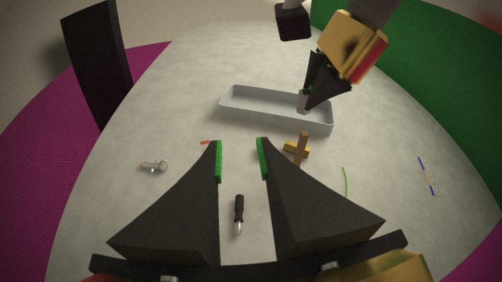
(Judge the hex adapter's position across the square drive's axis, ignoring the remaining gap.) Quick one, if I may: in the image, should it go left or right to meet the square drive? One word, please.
right

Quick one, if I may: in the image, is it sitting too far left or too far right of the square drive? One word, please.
left
